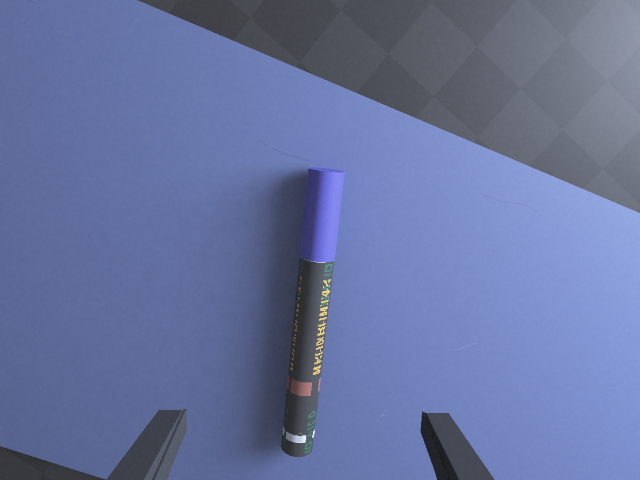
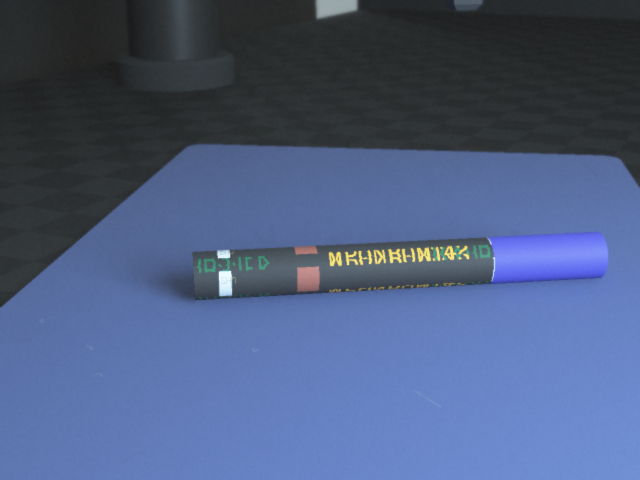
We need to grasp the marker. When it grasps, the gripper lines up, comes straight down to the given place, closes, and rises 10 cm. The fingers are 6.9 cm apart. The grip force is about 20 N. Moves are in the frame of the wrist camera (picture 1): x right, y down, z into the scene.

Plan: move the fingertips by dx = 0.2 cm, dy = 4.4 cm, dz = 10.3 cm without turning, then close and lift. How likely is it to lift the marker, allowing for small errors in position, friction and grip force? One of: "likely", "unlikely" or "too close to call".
likely

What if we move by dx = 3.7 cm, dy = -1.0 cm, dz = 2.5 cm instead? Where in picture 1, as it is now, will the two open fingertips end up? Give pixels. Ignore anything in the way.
(314, 364) and (512, 367)
